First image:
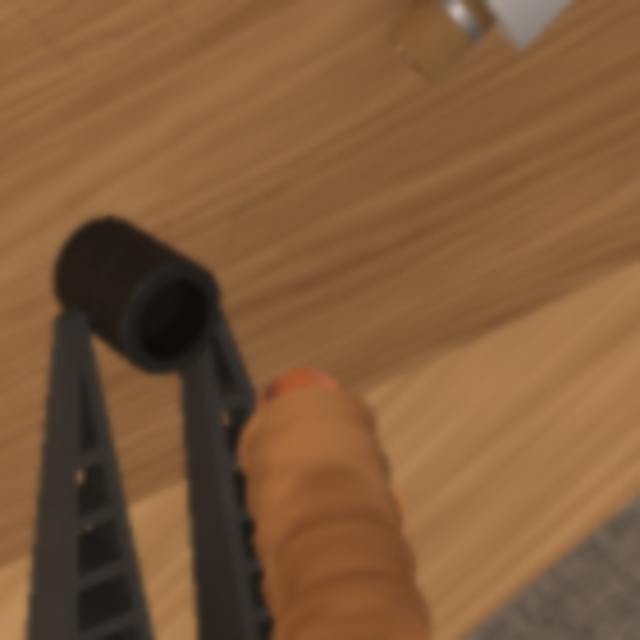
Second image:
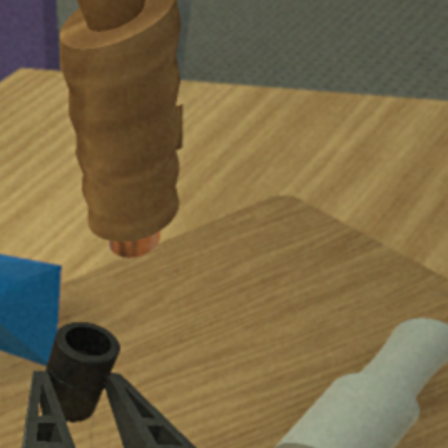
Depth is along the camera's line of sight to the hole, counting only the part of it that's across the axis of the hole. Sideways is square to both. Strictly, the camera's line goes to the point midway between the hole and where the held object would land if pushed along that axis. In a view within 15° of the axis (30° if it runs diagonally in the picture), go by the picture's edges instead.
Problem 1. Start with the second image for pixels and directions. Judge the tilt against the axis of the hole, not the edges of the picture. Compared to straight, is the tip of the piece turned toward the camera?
No
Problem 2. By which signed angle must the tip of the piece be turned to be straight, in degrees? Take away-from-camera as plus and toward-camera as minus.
-20°
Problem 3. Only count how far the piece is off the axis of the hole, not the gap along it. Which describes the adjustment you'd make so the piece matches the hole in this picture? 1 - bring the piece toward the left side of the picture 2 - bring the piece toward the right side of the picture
1
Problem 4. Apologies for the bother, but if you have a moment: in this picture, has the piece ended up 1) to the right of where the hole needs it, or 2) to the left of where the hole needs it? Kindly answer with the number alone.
1
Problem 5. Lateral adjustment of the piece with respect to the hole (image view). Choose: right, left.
Left
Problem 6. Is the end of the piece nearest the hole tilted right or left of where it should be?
right
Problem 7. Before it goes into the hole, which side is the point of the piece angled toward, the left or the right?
It's angled toward the right.
